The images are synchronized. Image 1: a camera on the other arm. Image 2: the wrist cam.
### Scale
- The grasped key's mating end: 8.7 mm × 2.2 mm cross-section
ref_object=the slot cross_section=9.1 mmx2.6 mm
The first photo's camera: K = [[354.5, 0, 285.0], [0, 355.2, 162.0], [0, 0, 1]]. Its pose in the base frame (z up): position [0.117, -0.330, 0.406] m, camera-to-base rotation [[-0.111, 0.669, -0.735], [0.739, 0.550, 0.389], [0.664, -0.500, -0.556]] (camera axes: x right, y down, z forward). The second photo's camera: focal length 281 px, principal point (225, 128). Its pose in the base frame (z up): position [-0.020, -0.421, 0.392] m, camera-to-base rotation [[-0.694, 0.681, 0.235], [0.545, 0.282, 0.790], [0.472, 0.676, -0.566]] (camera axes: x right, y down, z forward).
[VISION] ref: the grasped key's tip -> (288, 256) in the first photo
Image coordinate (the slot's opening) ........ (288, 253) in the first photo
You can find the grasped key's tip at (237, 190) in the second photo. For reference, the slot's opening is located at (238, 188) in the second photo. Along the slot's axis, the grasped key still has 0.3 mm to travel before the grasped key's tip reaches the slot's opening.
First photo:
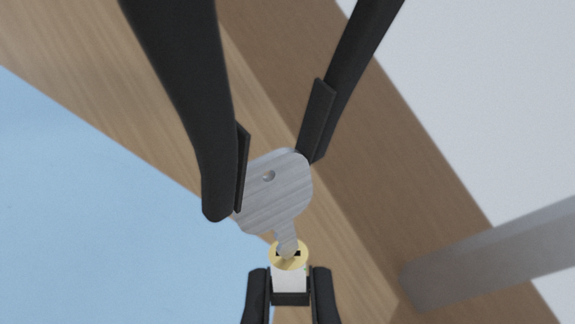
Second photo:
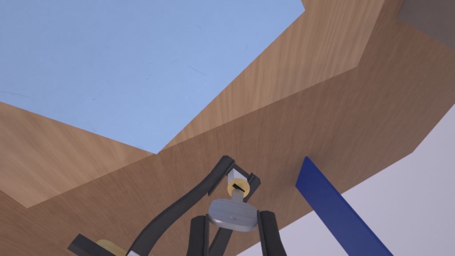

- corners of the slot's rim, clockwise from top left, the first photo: (275, 250), (300, 250), (300, 256), (275, 256)
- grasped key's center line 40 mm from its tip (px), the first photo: (266, 173)
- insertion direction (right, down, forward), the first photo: [0.04, 0.79, 0.61]
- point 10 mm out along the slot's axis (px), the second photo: (239, 195)
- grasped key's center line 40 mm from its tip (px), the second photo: (231, 221)
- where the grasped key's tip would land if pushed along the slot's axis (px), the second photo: (237, 190)
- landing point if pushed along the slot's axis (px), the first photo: (288, 256)

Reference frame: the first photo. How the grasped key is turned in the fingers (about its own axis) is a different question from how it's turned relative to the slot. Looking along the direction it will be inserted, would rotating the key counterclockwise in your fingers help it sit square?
Yes

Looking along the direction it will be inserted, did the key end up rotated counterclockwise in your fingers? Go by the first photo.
No

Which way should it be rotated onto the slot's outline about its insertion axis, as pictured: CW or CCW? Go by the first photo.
CW

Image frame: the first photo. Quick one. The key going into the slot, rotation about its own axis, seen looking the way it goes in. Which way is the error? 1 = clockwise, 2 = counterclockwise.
2

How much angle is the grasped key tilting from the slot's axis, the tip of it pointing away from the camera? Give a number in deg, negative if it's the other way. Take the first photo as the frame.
1

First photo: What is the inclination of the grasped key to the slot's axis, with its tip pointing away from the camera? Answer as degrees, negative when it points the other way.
1

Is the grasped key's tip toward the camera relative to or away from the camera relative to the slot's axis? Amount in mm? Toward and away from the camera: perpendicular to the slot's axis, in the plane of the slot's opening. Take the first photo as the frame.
toward, 1 mm

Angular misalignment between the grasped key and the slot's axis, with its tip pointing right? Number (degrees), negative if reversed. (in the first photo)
7

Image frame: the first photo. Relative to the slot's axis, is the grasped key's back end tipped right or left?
left

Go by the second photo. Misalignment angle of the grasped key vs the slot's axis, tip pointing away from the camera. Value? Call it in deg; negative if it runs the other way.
4

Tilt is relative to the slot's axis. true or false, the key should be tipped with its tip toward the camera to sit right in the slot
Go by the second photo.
true
